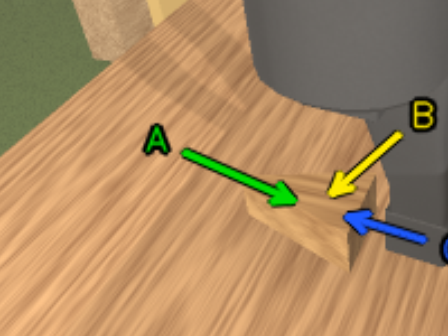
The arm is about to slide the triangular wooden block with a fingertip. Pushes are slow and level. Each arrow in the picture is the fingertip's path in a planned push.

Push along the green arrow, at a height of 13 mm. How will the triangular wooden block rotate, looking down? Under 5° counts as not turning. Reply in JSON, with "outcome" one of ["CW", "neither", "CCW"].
{"outcome": "CCW"}
